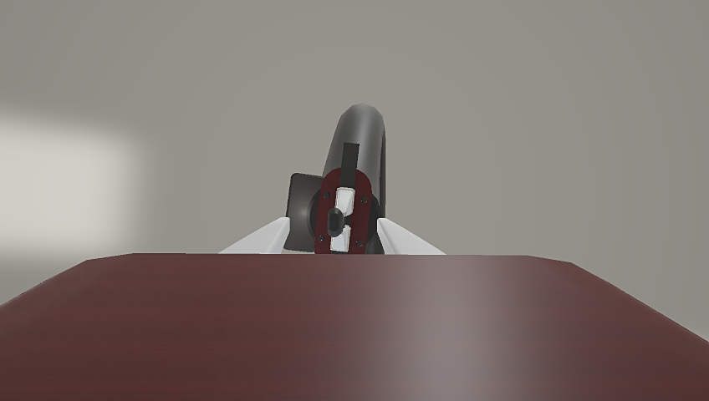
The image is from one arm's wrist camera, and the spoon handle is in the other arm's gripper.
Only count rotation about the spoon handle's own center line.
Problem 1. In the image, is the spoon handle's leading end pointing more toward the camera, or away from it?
Toward

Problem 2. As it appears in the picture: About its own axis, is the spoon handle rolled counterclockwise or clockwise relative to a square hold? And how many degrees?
Counterclockwise, 5 degrees
